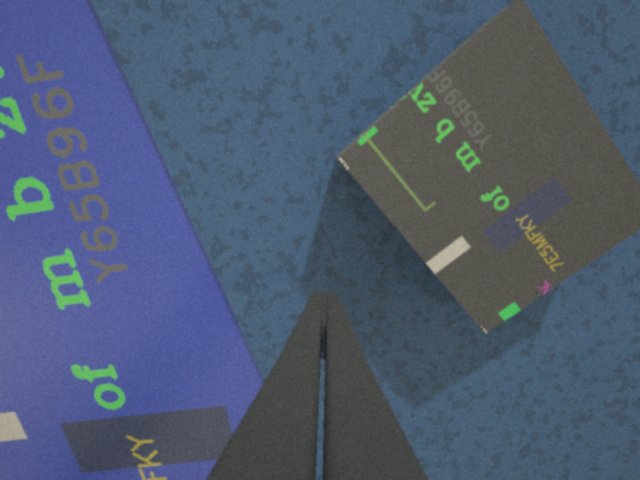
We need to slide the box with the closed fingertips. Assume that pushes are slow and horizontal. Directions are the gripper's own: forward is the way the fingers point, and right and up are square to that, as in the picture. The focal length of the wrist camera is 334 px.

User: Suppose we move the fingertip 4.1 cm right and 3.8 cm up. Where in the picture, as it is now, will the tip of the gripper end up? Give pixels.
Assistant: (430, 220)

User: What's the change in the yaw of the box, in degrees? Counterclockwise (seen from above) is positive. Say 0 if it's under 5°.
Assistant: 0
